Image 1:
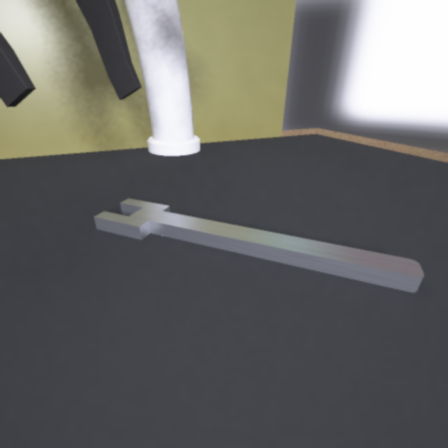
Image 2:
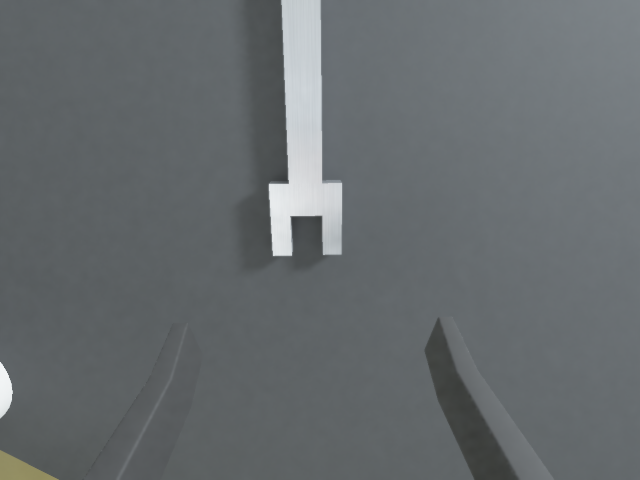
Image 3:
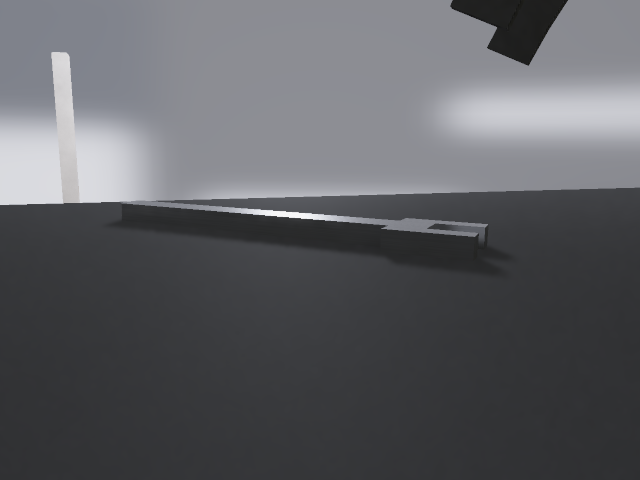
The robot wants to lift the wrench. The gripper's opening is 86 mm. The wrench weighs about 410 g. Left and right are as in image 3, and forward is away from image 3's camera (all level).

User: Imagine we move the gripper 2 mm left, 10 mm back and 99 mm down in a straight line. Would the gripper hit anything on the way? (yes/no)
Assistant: yes
